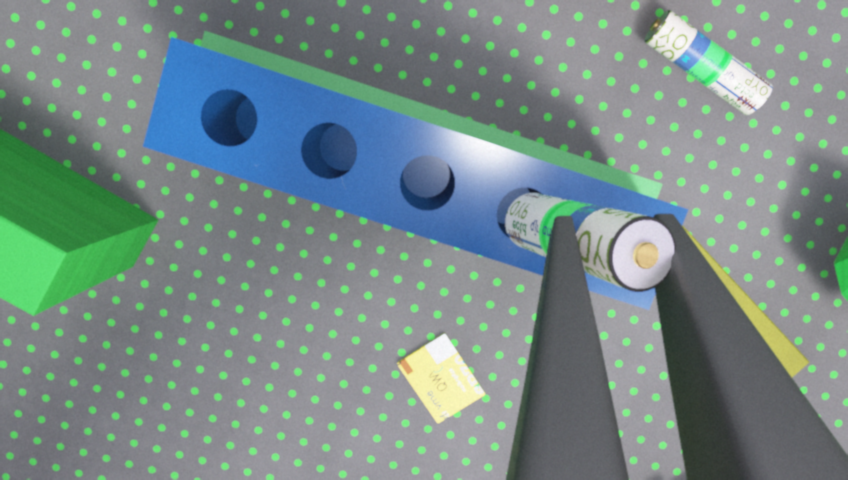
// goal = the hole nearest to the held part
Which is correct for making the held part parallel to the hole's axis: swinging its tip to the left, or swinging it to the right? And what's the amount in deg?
15.2° right
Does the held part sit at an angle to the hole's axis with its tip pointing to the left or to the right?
Left
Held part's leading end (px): [530, 220]
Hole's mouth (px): [524, 214]
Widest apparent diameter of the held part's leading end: 56 px
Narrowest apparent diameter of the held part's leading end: 51 px
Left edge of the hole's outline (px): [496, 214]
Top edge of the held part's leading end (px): [531, 192]
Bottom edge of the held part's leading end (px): [530, 248]
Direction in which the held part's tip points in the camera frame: [-0.27, -0.15, 0.95]
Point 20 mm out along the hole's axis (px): [536, 225]
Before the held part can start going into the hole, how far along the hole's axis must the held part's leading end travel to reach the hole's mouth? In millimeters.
Hard to tell when looking along the axis: about 0 to 20 mm. A side view would help.
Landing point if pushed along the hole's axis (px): [524, 215]
